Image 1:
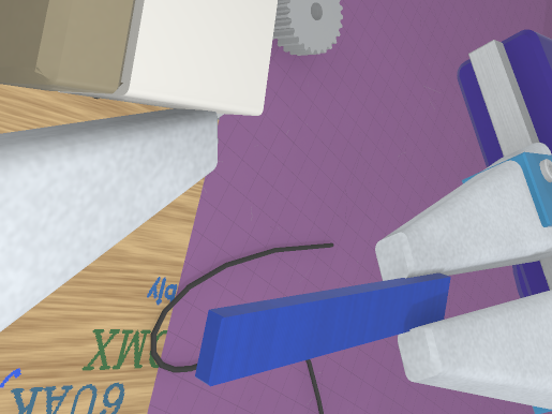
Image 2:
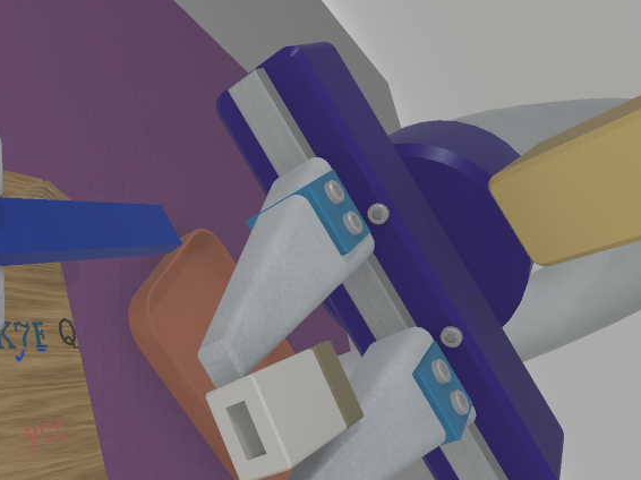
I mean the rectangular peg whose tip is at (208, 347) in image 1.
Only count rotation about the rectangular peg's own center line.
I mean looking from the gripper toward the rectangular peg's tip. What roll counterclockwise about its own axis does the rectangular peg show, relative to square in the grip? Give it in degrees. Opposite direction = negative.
32
